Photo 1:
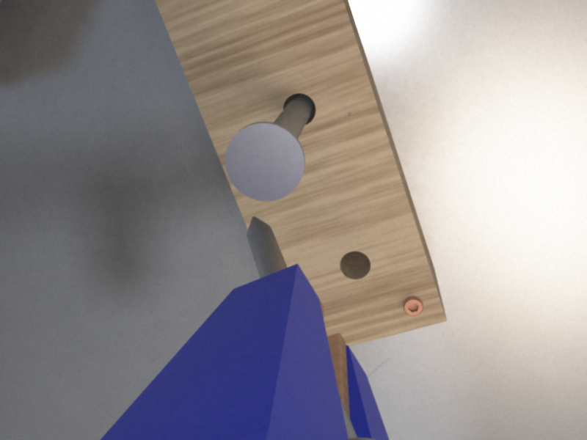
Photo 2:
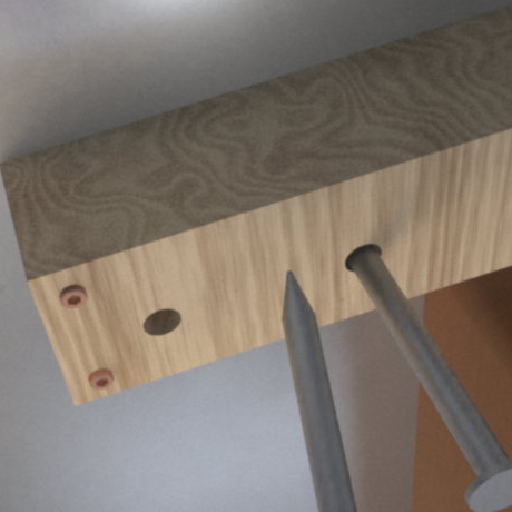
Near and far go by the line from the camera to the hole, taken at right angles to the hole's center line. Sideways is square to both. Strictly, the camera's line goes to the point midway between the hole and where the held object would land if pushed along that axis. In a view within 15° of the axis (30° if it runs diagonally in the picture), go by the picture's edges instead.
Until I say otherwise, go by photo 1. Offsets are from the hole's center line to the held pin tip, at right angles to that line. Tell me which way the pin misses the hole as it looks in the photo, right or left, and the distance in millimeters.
Left, 21.2 millimeters
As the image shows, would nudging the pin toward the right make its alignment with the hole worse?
No
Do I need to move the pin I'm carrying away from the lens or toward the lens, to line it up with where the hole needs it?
I need to move it away from the lens.
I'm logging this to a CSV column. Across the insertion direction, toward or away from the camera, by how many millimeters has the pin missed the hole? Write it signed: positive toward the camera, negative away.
7.7
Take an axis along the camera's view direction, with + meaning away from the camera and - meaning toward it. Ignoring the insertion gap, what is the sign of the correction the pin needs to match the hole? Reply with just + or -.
+
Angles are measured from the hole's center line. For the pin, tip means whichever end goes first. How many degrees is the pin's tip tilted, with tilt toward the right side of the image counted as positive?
-19.2°
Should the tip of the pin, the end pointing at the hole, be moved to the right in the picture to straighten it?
Yes
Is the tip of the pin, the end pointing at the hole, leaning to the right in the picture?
No
